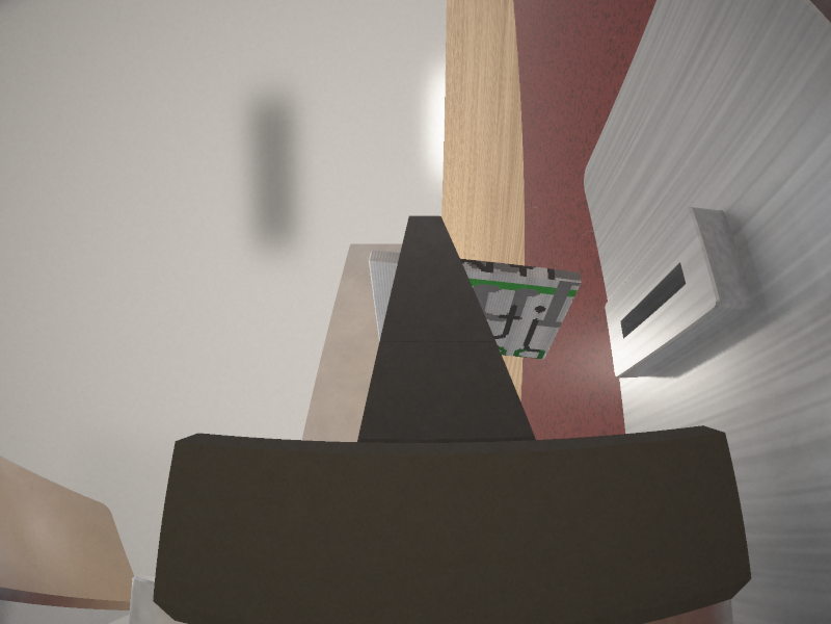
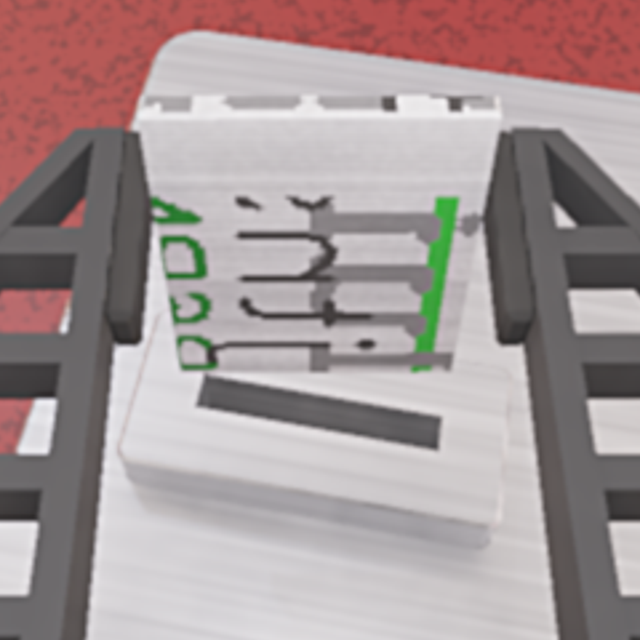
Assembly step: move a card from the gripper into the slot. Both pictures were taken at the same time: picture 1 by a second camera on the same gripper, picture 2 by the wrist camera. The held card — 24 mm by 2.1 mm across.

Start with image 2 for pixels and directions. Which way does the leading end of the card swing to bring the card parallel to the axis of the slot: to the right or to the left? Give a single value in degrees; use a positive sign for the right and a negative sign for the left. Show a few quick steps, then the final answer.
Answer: Leading end at (315, 363)
30 mm back along its center line: (319, 125)
If it were straight, that would be at (321, 169)
The difference has a component of 3.8 px to the left
At about 14.94 px/mm, that's 3.8 / 14.94 = 0.3 mm
Its tail end leans asin(0.3 / 30) = 1° that way, so its leading end points to the right
Answer: -1
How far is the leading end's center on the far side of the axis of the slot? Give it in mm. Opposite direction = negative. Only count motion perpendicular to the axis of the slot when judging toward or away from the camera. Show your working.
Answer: Image 2: leading end at (315, 363), slot at (318, 411)
Image 1: leading end at (560, 320), slot at (649, 305)
Let g be the gap along the axis, d the offset away from image 2's camera, and s the offset to the right in image 2
s ≈ -0.5 mm
In image 2 it looks 4.2 mm out along the axis: 0.38 g + 0.92 d = 4.2
In image 1 it looks 15.3 mm out along the axis: 0.87 g + 0.26 d - 0.42 s = 15.3
Solving: g = 18.2 mm, d = -3.0 mm
Answer: -3.0
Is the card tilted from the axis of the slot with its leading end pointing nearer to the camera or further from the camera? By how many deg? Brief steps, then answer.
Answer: If it were straight, the card would be seen about 25° from end-on
It's seen about 32° from end-on
Its tail end leans 32 - 25 = 7° further from the camera, so its leading end points nearer to the camera
Answer: Nearer, 7 degrees
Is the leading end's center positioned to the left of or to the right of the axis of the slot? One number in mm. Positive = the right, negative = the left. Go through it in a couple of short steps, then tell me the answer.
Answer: Leading end at (315, 363), slot at (318, 411)
Gap along the axis ≈ 18.2 mm
Pushed straight in, it lands at (313, 439)
Its miss has a component of 4.3 px to the left
Scale that way ≈ 9.58 px/mm
Offset = 4.3 / 9.58 = 0.4 mm
Answer: -0.4
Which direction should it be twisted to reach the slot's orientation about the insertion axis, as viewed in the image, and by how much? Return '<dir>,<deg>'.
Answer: clockwise,11
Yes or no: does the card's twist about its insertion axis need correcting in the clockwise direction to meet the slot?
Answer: Yes
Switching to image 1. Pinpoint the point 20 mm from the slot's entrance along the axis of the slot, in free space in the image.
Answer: (549, 304)
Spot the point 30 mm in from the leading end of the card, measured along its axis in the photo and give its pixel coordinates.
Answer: (386, 302)
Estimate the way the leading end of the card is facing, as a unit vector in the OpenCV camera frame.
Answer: [0.99, 0.10, -0.07]
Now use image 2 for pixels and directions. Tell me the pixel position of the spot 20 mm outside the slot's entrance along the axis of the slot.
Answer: (321, 324)
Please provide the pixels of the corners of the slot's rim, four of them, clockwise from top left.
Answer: (203, 372), (443, 415), (439, 452), (194, 407)
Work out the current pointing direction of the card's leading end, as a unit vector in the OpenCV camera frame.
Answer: [0.00, 0.66, 0.75]
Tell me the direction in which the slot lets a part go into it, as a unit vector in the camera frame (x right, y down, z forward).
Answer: [0.00, 0.56, 0.83]
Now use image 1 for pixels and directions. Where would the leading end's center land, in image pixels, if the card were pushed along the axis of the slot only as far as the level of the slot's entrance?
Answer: (652, 320)
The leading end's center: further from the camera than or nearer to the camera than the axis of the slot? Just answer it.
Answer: Nearer
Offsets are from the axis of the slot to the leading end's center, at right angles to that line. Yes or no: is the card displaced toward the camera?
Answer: Yes
